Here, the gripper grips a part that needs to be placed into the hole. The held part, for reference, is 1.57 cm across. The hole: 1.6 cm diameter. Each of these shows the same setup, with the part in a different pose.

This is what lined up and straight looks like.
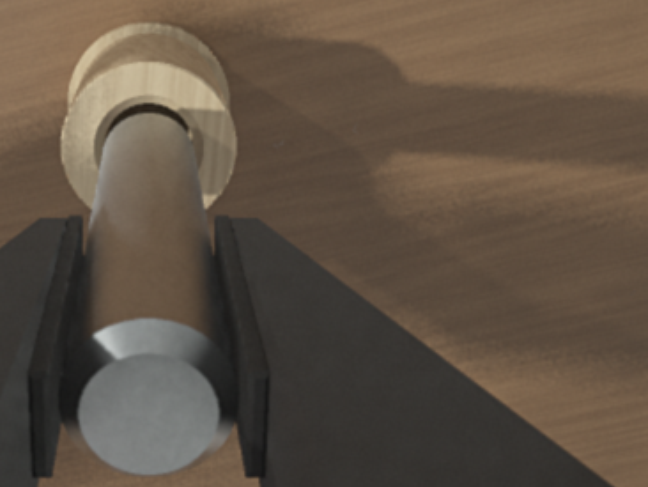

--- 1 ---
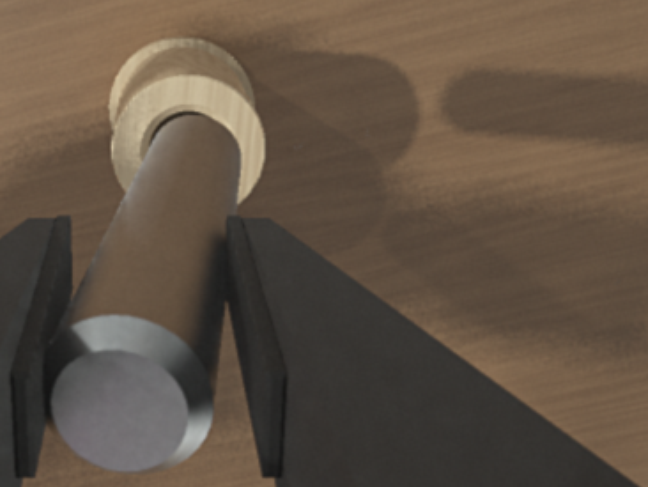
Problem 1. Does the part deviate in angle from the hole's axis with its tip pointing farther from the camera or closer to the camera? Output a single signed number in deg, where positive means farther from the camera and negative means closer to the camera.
2
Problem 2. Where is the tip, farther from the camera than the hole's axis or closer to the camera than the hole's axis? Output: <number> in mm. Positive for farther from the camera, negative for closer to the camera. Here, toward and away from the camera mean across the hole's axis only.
-5.8
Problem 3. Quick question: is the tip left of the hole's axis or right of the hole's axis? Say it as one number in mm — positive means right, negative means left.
1.3
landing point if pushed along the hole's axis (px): [190, 122]

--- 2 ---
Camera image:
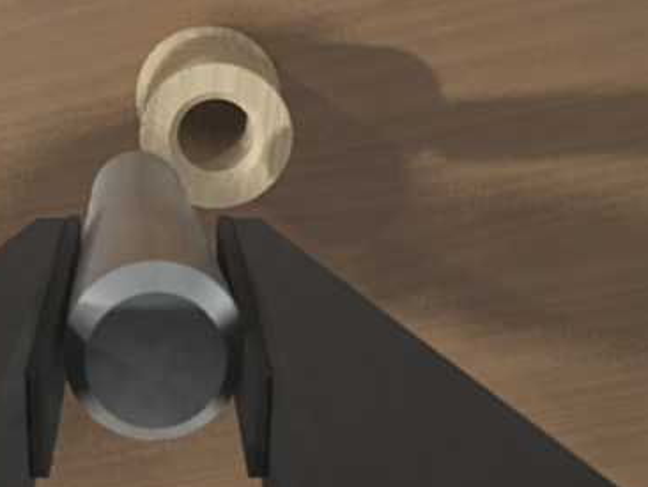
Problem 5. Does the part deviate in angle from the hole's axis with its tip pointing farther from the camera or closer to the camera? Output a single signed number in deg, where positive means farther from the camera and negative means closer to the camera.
10
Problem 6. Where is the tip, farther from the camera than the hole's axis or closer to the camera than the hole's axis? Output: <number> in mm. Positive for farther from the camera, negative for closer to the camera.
1.6
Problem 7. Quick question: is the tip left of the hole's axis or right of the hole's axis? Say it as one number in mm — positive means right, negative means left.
-15.3
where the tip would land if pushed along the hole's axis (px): [142, 148]

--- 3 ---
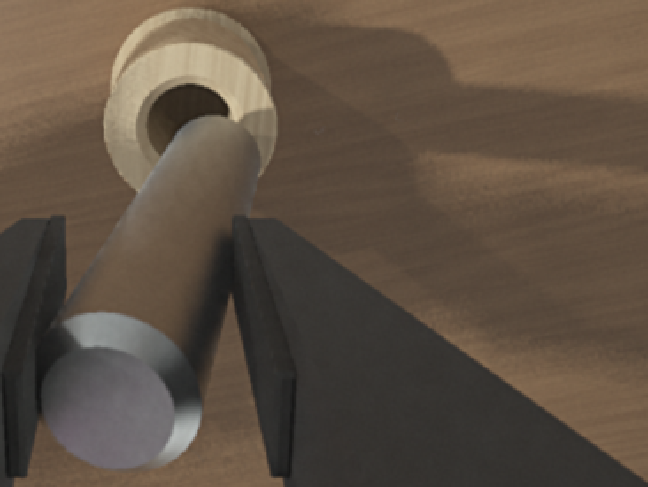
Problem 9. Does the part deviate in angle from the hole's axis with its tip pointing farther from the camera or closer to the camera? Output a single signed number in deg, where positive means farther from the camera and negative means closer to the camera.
1
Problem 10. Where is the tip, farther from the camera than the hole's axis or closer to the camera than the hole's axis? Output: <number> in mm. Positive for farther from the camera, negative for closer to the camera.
3.4
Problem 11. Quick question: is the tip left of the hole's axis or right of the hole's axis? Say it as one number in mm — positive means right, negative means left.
4.3
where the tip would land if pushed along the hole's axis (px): [215, 145]
